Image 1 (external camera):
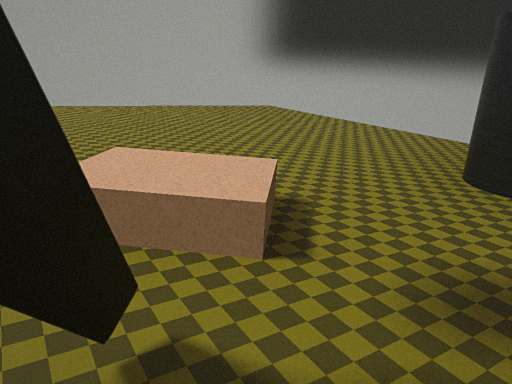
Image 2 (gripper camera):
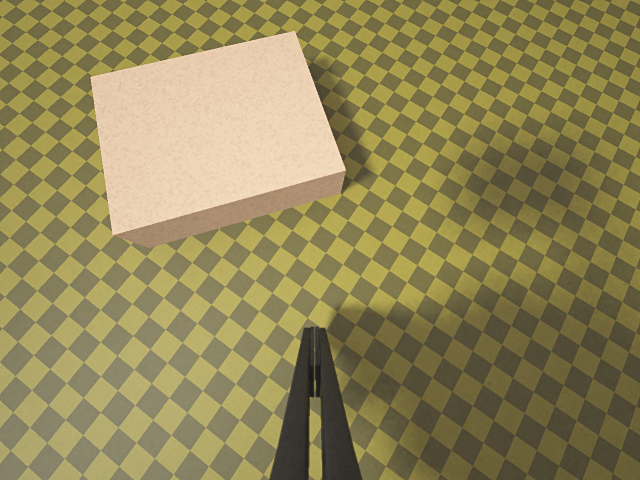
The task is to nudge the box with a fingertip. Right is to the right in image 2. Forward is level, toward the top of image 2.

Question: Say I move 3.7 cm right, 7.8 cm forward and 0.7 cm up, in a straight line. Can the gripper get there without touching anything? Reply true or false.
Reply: true

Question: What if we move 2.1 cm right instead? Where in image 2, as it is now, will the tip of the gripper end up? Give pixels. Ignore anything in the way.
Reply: (373, 341)
